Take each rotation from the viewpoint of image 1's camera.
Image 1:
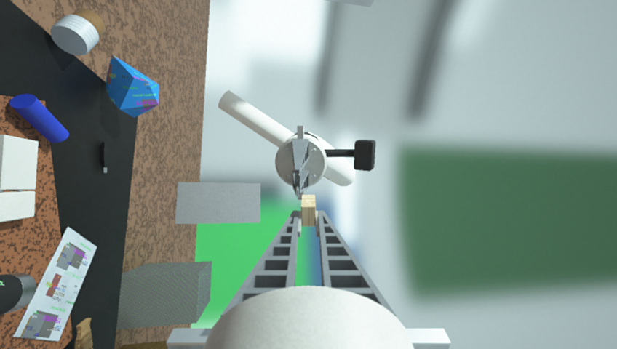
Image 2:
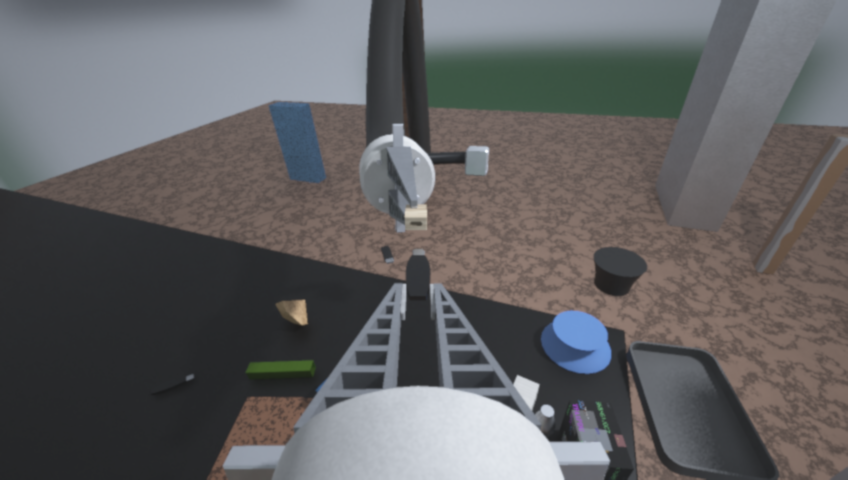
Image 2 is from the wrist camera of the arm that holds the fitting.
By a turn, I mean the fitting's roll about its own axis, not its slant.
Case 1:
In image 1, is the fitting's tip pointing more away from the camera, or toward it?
toward
